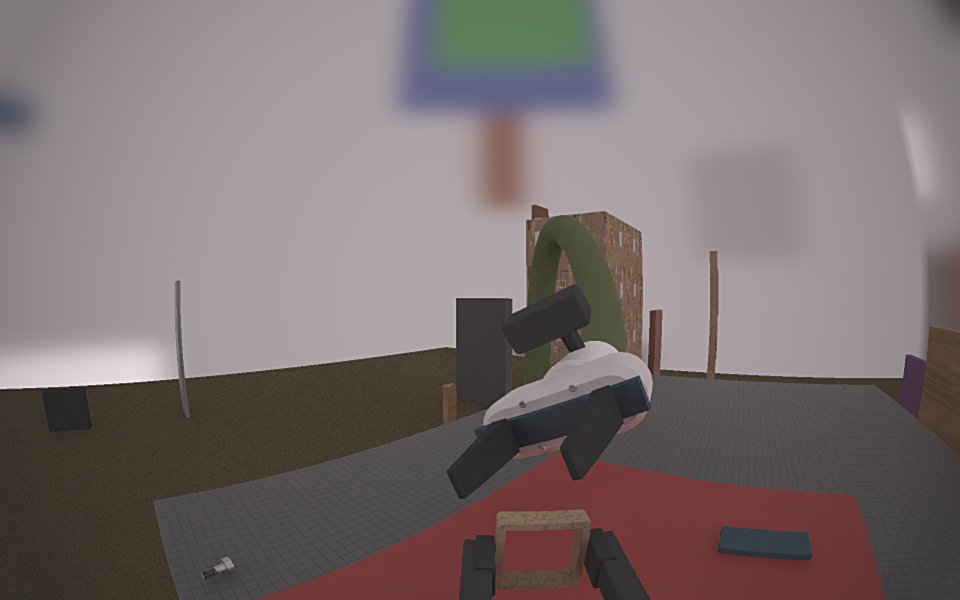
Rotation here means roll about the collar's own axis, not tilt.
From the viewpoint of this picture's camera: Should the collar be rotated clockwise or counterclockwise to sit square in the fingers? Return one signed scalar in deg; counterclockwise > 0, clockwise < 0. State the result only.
2
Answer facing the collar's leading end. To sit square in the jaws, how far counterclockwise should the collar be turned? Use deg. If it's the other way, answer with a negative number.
-2
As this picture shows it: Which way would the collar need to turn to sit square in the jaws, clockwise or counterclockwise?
Counterclockwise
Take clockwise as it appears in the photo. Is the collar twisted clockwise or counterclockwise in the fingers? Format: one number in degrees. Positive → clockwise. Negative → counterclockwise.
2
